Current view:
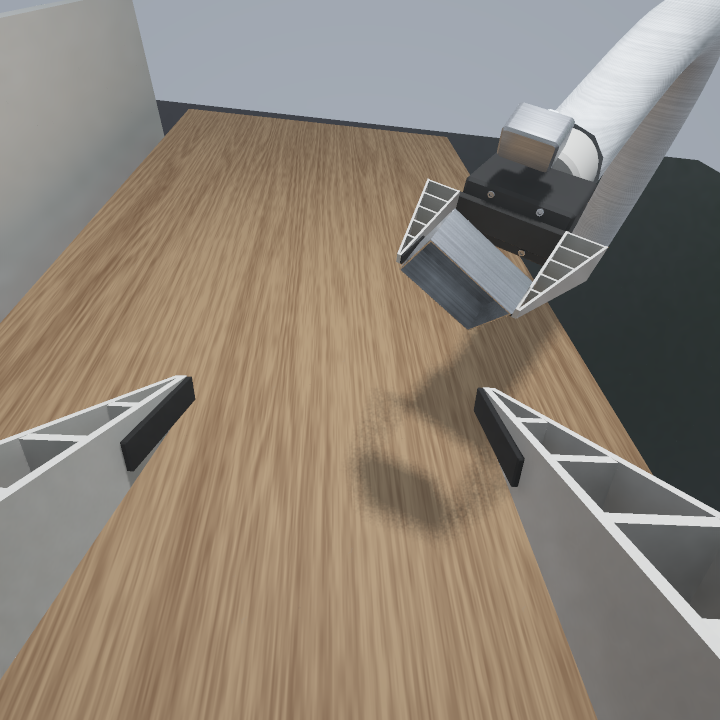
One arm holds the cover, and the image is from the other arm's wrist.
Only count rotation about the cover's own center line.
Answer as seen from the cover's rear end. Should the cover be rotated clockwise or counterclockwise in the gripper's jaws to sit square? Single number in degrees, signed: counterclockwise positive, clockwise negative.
-28.9
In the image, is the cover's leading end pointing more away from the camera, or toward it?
toward
